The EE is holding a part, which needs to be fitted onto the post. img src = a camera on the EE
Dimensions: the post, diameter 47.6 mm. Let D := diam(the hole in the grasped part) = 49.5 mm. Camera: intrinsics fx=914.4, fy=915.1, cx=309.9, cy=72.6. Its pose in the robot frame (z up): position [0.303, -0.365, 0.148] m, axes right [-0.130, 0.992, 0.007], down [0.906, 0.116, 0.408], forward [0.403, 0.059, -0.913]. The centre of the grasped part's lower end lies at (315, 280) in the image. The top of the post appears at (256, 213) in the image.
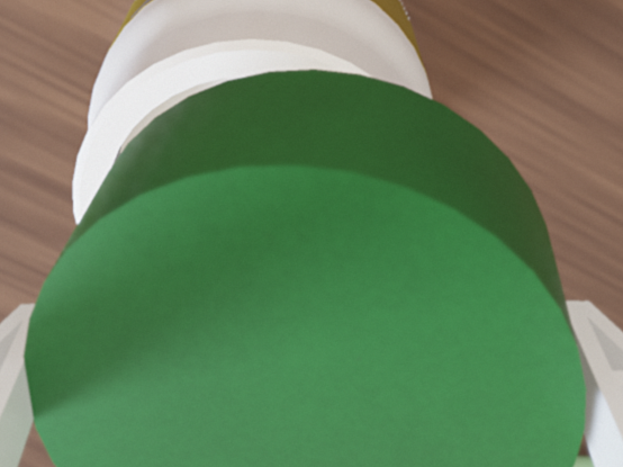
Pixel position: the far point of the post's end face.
(254, 352)

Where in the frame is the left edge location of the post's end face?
(79, 208)

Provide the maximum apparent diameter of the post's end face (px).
354 px

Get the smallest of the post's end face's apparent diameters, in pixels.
300 px

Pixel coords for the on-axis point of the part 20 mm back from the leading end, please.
(298, 407)

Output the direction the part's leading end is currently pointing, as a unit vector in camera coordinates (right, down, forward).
[0.09, -0.41, 0.91]

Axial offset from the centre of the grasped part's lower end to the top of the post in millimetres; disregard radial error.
13 mm

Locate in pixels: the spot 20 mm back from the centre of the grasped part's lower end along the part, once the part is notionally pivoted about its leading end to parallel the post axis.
(318, 407)

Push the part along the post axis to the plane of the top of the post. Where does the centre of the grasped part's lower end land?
(314, 218)

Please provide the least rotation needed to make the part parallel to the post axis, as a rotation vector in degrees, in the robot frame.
[-6, -1, 0]

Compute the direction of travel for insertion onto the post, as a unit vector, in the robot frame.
[0.00, 0.00, -1.00]

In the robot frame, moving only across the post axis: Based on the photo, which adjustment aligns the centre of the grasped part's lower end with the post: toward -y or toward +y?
-y

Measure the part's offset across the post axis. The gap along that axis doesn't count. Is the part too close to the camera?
No.

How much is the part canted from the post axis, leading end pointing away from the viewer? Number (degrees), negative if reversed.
0

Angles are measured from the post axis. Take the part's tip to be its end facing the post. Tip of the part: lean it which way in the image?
Left

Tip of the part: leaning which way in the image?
Right

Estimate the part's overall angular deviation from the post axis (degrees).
6°
